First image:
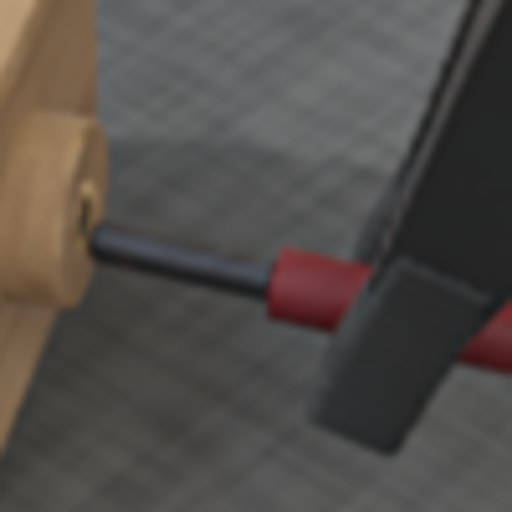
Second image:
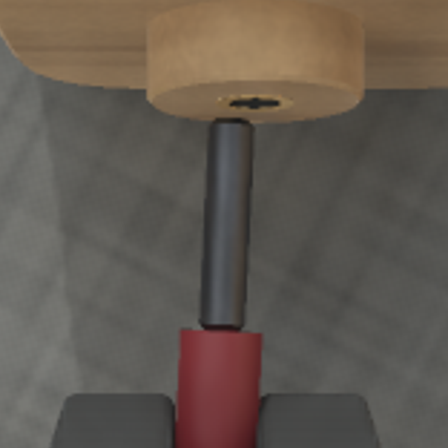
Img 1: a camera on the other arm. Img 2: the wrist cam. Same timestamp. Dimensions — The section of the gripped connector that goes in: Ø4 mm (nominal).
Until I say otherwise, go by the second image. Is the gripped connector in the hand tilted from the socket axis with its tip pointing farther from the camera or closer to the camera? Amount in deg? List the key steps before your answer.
If it were straight, the gripped connector would be seen about 79° from end-on
It's seen about 81° from end-on
Its rear end leans 81 - 79 = 2° farther from the camera, so its tip points closer to the camera
Answer: 2° closer
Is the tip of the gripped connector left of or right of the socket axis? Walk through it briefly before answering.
Tip at (231, 119), socket at (254, 103)
Gap along the axis ≈ 1.2 mm
Pushed straight in, it lands at (231, 105)
Its miss has a component of 23.1 px left
Scale that way ≈ 11.83 px/mm
Offset = 23.1 / 11.83 = 2.0 mm
Answer: Left
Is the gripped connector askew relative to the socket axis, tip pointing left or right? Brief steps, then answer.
Tip at (231, 119)
20 mm back along its center line: (220, 354)
If it were straight, that would be at (231, 355)
The difference has a component of 11.5 px left
At about 11.66 px/mm, that's 11.5 / 11.66 = 1.0 mm
Its rear end leans asin(1.0 / 20) = 3° that way, so its tip points right
Answer: Right
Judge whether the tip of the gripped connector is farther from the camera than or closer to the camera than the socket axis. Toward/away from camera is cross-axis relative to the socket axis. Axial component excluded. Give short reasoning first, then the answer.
The second image: tip at (231, 119), socket at (254, 103)
The first image: tip at (91, 239), socket at (84, 216)
Let g be the gap along the axis, d the offset away from the second image's camera, and s the offset to the right in the second image
s ≈ -2.0 mm
In the second image it looks 1.4 mm out along the axis: 0.98 g + 0.2 d = 1.4
In the first image it looks 2.1 mm across the axis (down is positive): 0.73 d - 0.68 s = 2.1
Solving: g = 1.2 mm, d = 1.0 mm
Answer: Farther
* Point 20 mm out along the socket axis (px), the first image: (292, 251)
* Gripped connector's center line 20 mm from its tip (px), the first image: (297, 288)
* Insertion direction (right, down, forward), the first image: [-0.98, -0.17, 0.05]
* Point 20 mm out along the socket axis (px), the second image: (254, 341)
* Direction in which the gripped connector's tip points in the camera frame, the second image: [0.05, -1.00, -0.06]
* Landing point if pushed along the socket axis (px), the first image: (79, 237)
